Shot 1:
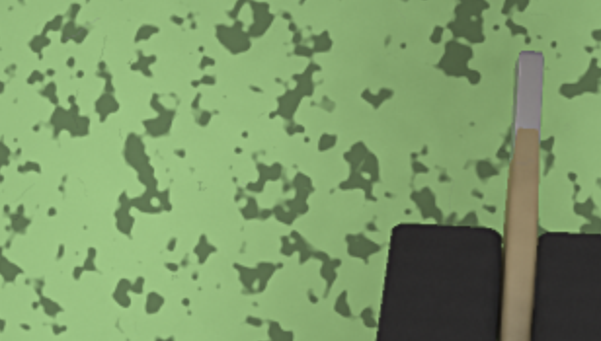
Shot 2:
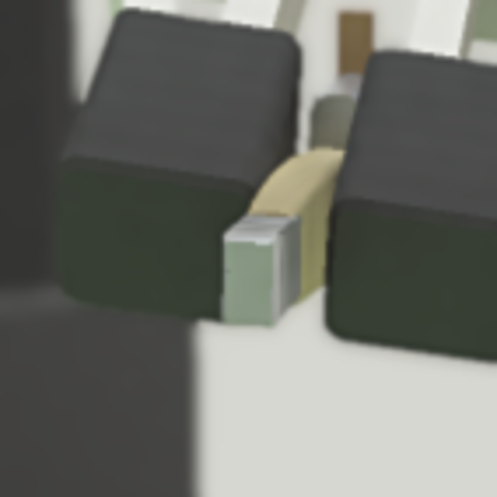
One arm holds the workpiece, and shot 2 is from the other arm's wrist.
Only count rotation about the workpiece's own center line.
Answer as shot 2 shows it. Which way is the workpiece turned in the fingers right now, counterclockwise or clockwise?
counterclockwise
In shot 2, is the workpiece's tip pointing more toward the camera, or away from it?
toward
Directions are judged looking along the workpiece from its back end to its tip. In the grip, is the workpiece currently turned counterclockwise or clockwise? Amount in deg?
clockwise, 6°
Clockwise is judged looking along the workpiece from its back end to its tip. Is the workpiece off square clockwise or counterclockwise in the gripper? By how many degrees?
clockwise, 6°
